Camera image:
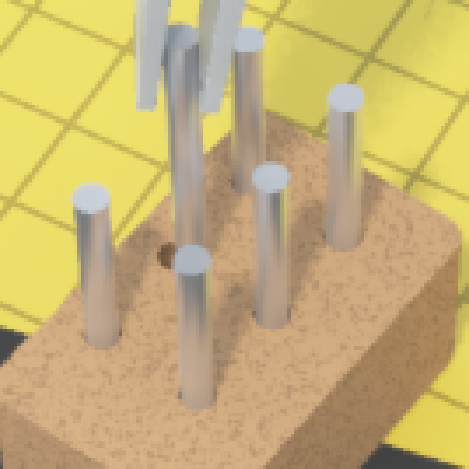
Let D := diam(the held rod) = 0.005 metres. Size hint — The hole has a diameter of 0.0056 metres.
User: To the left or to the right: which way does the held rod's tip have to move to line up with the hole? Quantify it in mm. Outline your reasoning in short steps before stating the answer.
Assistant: Leading end at (191, 239), hole at (176, 255)
Gap along the axis ≈ 6.5 mm
Pushed straight in, it lands at (192, 266)
Its miss has a component of 15.2 px to the right
Scale that way ≈ 6.91 px/mm
Offset = 15.2 / 6.91 = 2.2 mm
Final answer: left, 2.2 mm
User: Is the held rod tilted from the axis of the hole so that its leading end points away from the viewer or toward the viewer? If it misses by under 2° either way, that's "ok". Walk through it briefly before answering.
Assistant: Leading end at (191, 239)
30 mm back along its center line: (183, 109)
If it were straight, that would be at (185, 108)
The difference has a component of 0.6 px toward the viewer
At about 5.77 px/mm, that's 0.6 / 5.77 = 0.1 mm
Its rear end leans asin(0.1 / 30) = 0° that way
Final answer: ok
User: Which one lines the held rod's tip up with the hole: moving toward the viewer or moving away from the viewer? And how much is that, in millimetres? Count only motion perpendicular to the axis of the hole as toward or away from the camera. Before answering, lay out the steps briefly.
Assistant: Leading end at (191, 239), hole at (176, 255)
Gap along the axis ≈ 6.5 mm
Pushed straight in, it lands at (192, 266)
Its miss has a component of 10.9 px toward the viewer
Scale that way ≈ 5.58 px/mm
Offset = 10.9 / 5.58 = 2.0 mm
Final answer: away, 2.0 mm
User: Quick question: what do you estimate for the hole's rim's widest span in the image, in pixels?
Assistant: 38 px
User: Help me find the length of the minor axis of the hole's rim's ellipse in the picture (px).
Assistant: 31 px
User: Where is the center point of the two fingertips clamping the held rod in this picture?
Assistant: (175, 78)
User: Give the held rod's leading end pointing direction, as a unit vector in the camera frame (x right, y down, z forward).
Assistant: [-0.01, 0.57, 0.82]
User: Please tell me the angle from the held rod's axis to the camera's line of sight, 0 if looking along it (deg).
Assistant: 36°
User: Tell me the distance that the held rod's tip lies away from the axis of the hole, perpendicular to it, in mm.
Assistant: 2.9 mm
